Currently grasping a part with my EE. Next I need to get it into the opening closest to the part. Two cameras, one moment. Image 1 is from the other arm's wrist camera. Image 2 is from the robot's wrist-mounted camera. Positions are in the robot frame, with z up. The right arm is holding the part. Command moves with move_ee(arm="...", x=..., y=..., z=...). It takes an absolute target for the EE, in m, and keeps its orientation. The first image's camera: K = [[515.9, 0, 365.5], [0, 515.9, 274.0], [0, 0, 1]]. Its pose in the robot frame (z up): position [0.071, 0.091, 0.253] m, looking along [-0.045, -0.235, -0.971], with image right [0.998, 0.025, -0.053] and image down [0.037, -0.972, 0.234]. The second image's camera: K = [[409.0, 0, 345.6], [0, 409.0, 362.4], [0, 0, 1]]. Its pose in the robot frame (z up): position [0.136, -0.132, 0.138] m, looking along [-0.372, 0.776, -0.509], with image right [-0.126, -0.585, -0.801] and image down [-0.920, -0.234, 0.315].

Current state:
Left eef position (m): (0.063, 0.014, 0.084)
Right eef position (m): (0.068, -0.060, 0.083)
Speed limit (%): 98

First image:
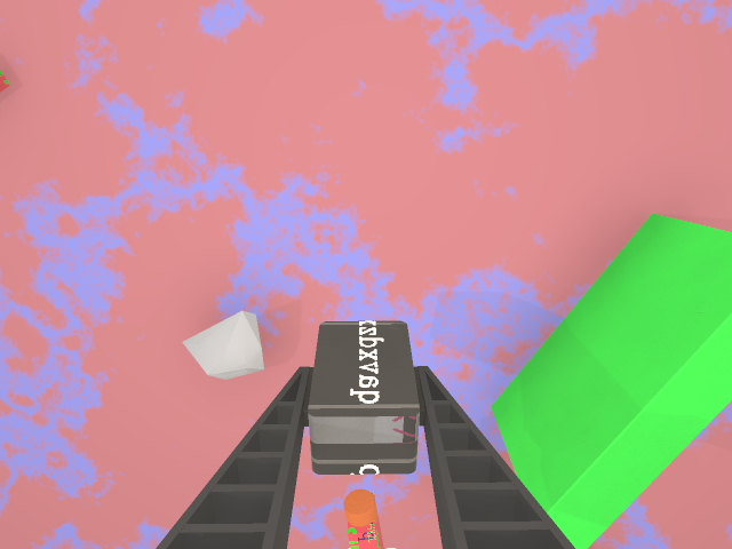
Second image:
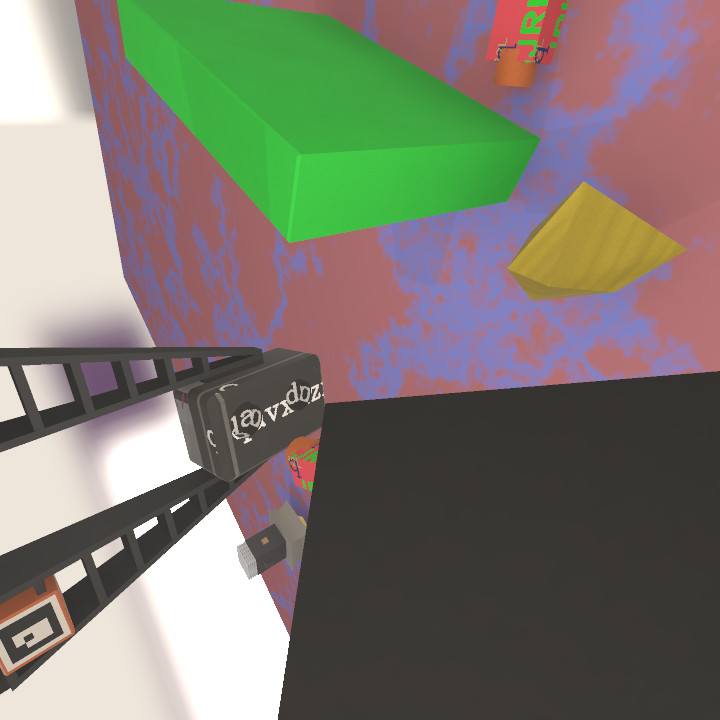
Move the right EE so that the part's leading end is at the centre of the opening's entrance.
move_ee(arm="right", x=0.073, y=-0.036, z=0.089)
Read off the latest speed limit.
98%
